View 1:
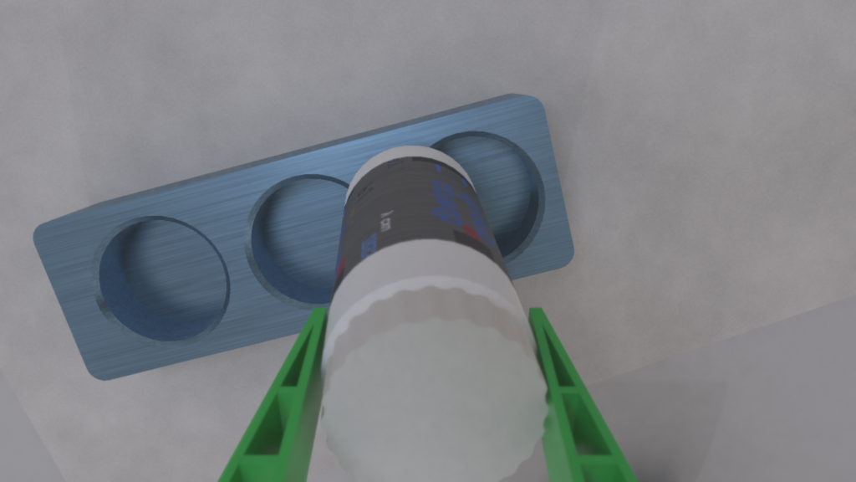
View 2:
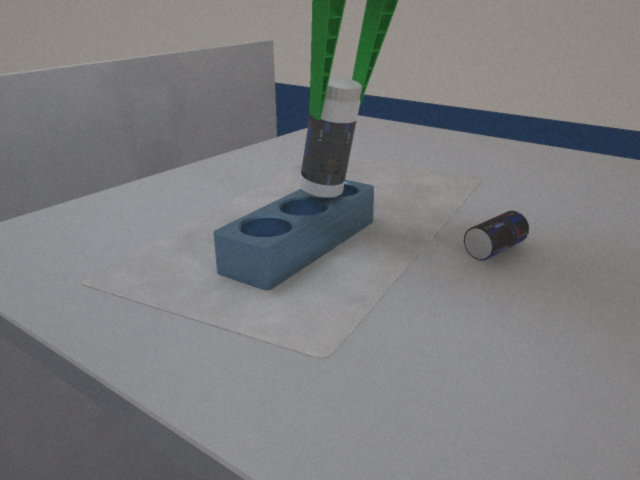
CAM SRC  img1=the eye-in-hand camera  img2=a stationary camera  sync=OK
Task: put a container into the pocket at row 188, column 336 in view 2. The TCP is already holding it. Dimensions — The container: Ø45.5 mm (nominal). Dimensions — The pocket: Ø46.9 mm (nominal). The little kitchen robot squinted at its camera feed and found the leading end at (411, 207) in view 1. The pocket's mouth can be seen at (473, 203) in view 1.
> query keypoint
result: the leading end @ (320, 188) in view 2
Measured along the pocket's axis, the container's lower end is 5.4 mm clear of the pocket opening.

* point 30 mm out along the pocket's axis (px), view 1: (480, 221)
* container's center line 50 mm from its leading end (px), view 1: (418, 272)
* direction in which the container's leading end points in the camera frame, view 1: [-0.07, -0.40, 0.91]
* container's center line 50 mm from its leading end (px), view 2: (328, 143)
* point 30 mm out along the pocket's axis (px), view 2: (336, 161)
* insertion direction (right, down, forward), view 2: [0.01, 0.91, 0.41]
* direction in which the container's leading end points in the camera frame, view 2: [-0.16, 0.86, 0.49]
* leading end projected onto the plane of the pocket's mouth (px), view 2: (320, 193)
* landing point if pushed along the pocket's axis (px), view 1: (411, 204)

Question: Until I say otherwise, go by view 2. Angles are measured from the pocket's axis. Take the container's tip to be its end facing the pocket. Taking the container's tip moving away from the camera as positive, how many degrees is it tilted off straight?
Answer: 4.9°

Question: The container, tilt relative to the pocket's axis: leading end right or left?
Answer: left

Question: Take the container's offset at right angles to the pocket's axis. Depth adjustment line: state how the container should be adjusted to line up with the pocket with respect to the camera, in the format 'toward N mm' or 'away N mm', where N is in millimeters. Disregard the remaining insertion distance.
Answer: away 15.1 mm
